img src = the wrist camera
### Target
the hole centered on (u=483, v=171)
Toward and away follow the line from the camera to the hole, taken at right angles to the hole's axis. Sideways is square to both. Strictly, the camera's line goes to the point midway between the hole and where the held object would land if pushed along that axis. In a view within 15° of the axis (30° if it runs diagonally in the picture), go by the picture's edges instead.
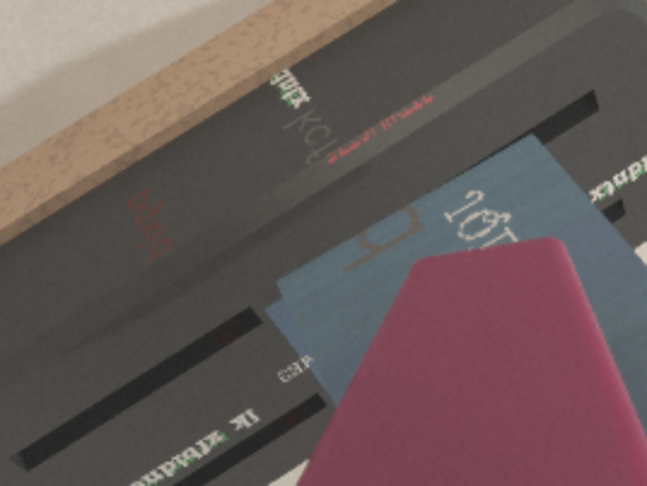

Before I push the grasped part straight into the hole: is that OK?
Not yet. Tilt the grasped part's back end 3° right and 3° away from the camera, pivoting on its leading end. Move the grasped part 7.3 mm right and 7.3 mm away from the camera. Then guide it straight in.
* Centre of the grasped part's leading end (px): (408, 214)
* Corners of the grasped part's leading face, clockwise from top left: (275, 280), (531, 132), (538, 151), (286, 296)
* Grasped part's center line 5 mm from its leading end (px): (431, 249)
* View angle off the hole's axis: 44°
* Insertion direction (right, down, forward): [-0.47, -0.67, 0.58]
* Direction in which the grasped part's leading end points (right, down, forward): [-0.41, -0.67, 0.61]
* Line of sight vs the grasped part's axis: 40°
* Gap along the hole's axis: 5.7 mm
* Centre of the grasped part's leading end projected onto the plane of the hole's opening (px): (379, 177)
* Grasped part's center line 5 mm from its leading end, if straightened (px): (435, 250)
